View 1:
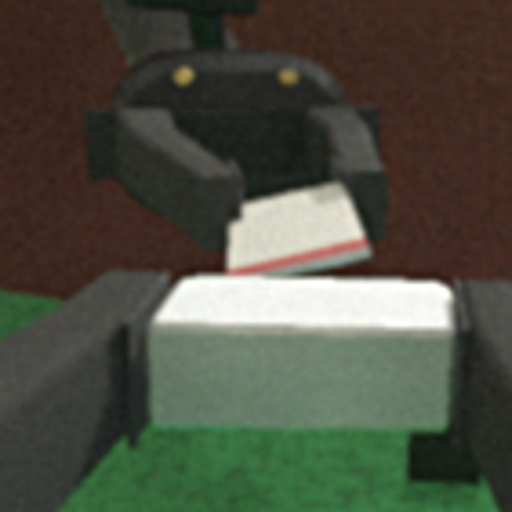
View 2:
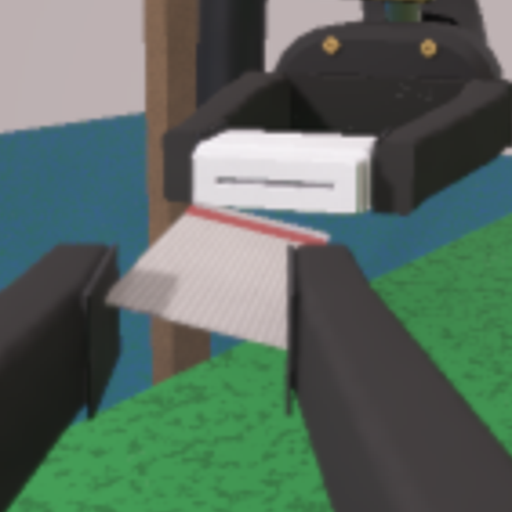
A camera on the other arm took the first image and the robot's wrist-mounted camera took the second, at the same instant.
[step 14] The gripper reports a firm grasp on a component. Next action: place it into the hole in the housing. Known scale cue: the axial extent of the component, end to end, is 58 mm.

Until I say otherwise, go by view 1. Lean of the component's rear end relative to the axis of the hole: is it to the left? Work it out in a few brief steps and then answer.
Tip at (299, 271)
50 mm back along its center line: (289, 204)
If it were straight, that would be at (323, 205)
The difference has a component of 33.0 px to the left
At about 4.39 px/mm, that's 33.0 / 4.39 = 7.5 mm
Its rear end leans asin(7.5 / 50) = 9° that way, so its tip points to the right
=> yes

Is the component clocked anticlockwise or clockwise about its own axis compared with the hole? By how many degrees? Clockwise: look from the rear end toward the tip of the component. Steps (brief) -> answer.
Across its tip, its midline runs from (229, 288) to (368, 254)
Matched to the hole, that would run from (227, 272) to (370, 269)
So it's rolled about 14° clockwise
=> 14 deg clockwise

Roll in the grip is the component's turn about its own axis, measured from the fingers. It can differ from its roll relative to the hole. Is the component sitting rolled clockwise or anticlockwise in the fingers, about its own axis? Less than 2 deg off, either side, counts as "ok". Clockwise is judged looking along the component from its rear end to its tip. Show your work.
Across its tip, its midline runs from (229, 288) to (368, 254)
Square in the fingers, that would run from (227, 273) to (370, 268)
So it's rolled about 13° clockwise
=> clockwise

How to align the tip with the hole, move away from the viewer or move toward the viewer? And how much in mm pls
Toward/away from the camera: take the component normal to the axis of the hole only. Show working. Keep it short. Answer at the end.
View 1: tip at (299, 271), hole at (318, 316)
View 2: tip at (262, 219), hole at (274, 184)
Let g be the gap along the axis, d the offset away from view 1's camera, and s the offset to the right in view 1
s ≈ -5.1 mm
In view 1 it looks 7.1 mm out along the axis: 0.36 g - 0.93 d - 0.04 s = 7.1
In view 2 it looks 5.8 mm out along the axis: 0.36 g + 0.35 d + 0.87 s = 5.8
Solving: g = 25.9 mm, d = 2.6 mm
=> 2.6 mm toward

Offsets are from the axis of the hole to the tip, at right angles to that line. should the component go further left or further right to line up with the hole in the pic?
further right

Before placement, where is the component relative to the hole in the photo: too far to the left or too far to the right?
It's too far to the left.
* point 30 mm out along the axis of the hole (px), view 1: (332, 259)
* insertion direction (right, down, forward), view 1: [0.09, 0.24, -0.97]
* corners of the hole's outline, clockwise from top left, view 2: (215, 177), (334, 184), (334, 190), (215, 184)
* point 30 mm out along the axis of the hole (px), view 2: (228, 217)
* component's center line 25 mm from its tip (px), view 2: (240, 255)
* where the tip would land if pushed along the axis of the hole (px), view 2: (298, 190)
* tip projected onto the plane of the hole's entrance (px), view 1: (281, 322)

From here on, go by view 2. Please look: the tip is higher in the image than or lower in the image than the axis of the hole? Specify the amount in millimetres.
1.3 mm lower

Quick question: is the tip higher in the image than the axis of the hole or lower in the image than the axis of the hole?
lower
